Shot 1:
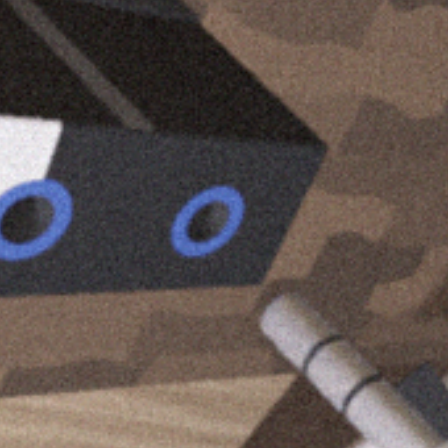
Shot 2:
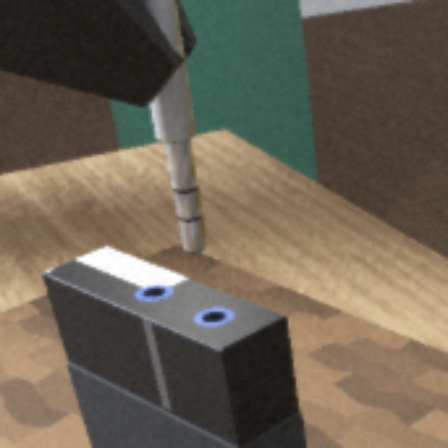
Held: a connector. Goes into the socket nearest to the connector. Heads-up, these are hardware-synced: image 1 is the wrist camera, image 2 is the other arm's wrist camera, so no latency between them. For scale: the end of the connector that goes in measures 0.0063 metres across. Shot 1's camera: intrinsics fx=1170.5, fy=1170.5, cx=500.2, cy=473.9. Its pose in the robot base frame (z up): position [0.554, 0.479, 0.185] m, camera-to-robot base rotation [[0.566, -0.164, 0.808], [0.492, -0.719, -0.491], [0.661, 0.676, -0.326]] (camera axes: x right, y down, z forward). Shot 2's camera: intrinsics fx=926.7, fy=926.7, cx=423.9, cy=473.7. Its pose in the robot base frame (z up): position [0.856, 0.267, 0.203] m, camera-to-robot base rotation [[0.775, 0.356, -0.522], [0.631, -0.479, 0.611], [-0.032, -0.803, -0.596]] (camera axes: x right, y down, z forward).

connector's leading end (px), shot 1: [277, 309]
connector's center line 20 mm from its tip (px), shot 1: [380, 414]
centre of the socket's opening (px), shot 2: [214, 317]
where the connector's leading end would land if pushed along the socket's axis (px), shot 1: [191, 218]
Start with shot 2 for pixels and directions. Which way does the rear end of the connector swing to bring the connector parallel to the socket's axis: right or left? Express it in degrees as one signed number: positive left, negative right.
1
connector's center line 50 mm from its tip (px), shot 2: [161, 48]
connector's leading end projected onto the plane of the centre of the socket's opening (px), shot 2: [208, 313]
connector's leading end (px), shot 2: [196, 250]
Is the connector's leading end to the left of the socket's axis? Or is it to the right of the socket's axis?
left
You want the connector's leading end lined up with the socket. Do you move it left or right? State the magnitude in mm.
right, 1.4 mm
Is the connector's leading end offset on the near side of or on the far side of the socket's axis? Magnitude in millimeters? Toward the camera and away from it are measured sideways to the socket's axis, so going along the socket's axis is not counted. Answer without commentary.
far side, 2.8 mm
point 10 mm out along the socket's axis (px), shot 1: [253, 269]
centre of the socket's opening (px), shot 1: [208, 222]
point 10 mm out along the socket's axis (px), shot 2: [208, 283]
